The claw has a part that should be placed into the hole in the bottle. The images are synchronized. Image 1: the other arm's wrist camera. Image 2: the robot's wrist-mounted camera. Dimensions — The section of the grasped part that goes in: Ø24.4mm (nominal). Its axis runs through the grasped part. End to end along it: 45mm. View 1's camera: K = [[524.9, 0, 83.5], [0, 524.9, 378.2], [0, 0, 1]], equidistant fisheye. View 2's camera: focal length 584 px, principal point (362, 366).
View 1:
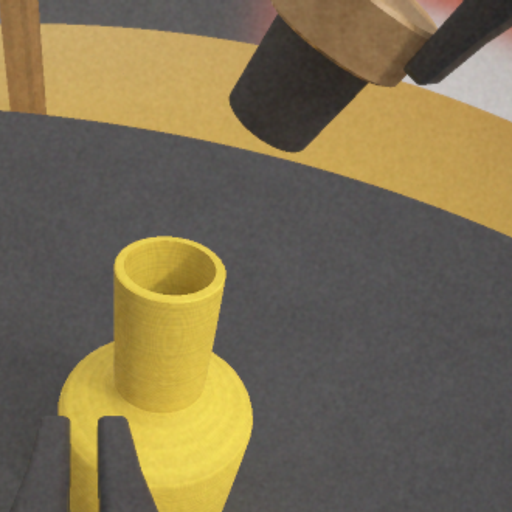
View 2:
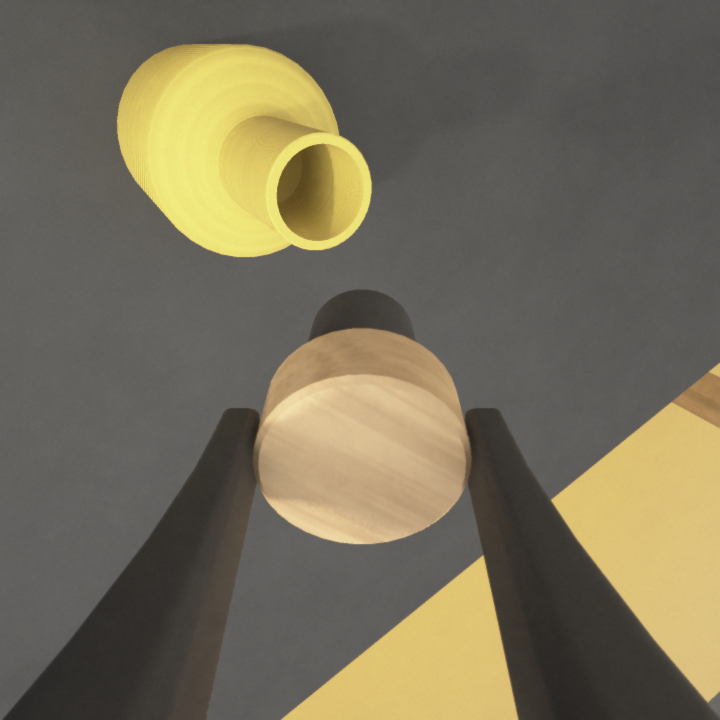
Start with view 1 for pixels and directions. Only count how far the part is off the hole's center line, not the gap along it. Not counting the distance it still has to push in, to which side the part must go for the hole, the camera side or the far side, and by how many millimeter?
To the camera side, 11.7 mm.
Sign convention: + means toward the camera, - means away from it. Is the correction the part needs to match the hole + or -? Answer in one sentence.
The correction is +.
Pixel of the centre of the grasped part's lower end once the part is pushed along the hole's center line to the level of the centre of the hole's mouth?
(246, 254)
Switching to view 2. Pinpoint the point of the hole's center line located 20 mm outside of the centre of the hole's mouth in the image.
(355, 210)
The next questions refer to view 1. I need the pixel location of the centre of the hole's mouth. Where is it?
(170, 266)
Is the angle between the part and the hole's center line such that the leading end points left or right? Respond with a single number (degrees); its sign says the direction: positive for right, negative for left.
-23
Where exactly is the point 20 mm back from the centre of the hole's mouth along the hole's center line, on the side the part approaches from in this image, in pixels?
(175, 202)
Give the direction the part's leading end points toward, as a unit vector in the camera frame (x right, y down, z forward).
[-0.28, 0.34, 0.90]
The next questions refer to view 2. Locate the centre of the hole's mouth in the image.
(321, 194)
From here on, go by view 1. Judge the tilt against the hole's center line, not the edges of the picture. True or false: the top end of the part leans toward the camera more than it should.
True
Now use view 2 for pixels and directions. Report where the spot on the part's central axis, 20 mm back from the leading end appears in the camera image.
(362, 385)
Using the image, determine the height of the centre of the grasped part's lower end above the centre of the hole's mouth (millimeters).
41.6
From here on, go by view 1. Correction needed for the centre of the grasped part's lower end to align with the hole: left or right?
left
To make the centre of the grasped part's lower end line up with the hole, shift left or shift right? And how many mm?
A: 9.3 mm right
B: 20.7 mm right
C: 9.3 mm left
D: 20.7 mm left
D
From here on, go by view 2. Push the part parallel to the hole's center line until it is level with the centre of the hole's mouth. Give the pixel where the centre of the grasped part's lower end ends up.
(292, 277)
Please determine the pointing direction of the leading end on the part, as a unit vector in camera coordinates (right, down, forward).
[0.00, -0.51, 0.86]
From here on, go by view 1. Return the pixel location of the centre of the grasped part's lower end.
(269, 118)
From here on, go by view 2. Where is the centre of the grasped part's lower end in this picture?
(362, 336)
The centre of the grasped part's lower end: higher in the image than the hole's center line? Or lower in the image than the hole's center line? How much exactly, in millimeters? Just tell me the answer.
21.8 mm lower
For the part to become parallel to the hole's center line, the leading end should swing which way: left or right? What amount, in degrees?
28° left
